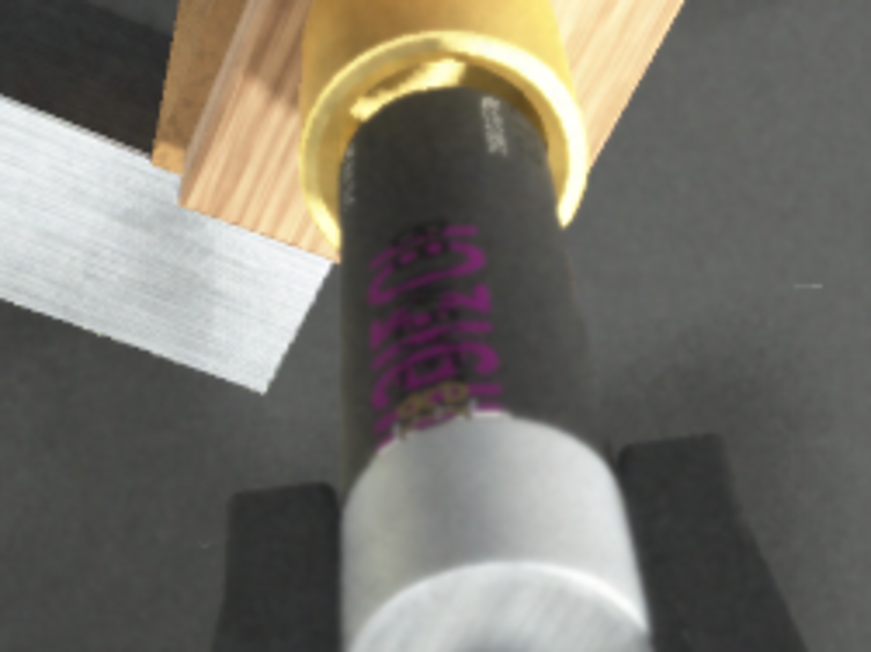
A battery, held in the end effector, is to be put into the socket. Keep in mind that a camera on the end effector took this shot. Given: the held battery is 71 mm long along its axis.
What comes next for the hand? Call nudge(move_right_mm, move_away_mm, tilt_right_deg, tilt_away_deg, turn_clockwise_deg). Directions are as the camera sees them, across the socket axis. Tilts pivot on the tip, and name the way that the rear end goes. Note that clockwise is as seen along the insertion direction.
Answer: nudge(0.1, 0.2, 0, 0, 0)
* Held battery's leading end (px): [444, 181]
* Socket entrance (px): [444, 169]
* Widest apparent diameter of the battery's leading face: 211 px
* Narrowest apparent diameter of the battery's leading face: 187 px
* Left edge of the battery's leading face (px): [339, 193]
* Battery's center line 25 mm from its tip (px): [460, 318]
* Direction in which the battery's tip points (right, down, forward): [-0.06, -0.60, 0.80]
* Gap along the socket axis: 2.9 mm
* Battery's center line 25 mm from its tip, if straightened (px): [460, 318]
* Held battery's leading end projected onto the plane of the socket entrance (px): [443, 167]
